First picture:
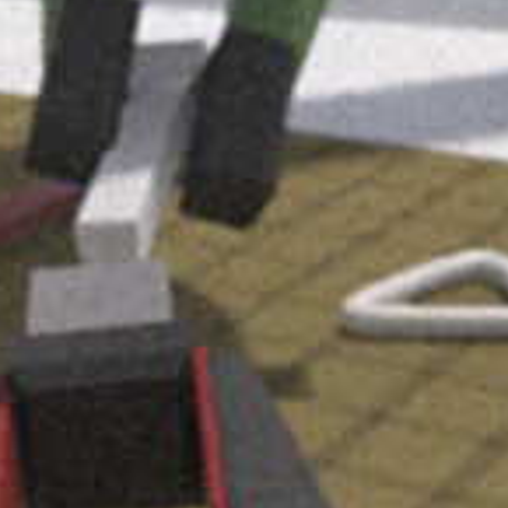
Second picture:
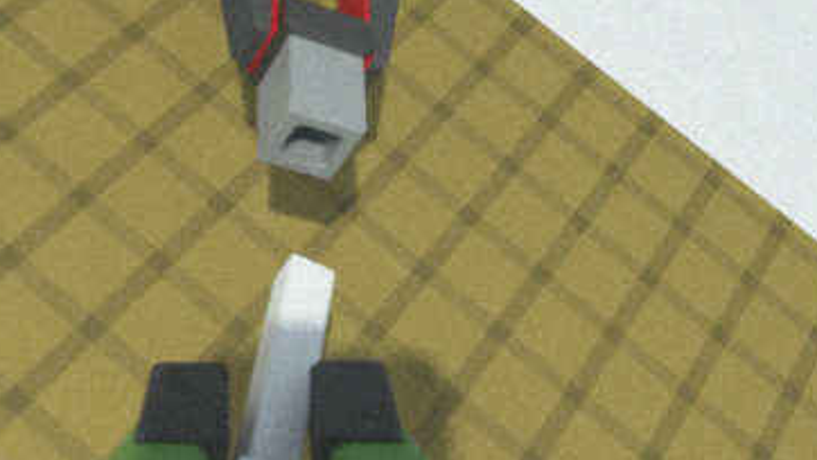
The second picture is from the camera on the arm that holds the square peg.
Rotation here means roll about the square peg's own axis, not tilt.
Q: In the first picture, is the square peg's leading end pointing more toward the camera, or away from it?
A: Toward
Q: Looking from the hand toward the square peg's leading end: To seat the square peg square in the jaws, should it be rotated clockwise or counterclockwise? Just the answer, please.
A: Counterclockwise
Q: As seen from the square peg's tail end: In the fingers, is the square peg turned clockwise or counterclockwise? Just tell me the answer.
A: Clockwise
